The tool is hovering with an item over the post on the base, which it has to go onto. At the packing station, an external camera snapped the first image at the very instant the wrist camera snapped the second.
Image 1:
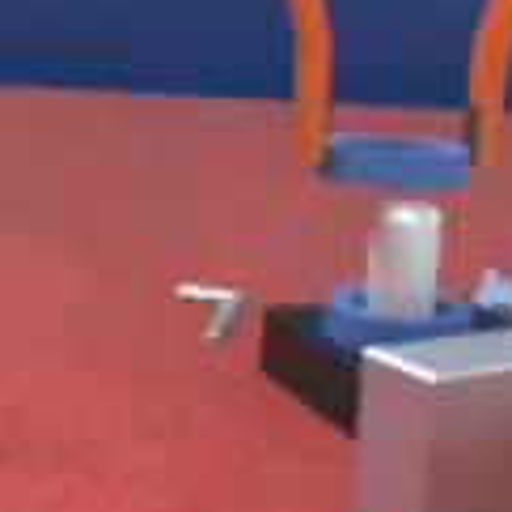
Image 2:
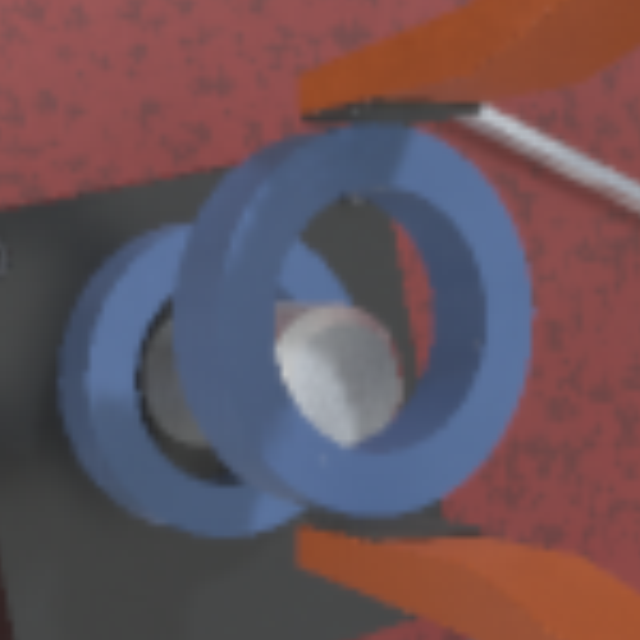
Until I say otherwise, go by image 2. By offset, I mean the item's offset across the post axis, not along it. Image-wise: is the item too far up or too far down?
Too far up
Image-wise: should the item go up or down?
Down
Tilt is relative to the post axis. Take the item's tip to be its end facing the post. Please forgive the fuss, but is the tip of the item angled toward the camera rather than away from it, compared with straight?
Yes
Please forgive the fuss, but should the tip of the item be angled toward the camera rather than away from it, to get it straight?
No
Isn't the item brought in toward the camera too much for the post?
Yes
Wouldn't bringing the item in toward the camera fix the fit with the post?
No
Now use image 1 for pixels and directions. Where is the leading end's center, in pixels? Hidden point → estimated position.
(390, 178)
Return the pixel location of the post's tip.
(407, 206)
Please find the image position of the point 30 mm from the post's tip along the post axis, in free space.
(416, 93)
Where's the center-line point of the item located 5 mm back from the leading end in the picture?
(391, 159)
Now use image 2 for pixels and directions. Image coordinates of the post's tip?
(346, 386)
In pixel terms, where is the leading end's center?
(332, 319)
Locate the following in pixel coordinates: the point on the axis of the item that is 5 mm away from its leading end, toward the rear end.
(361, 319)
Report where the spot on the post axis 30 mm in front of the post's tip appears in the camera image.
(514, 397)
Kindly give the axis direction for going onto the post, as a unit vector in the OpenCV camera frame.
[-0.46, 0.00, 0.89]
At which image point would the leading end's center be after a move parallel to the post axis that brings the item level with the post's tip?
(290, 319)
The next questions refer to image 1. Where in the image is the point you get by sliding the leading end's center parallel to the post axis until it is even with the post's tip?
(387, 212)
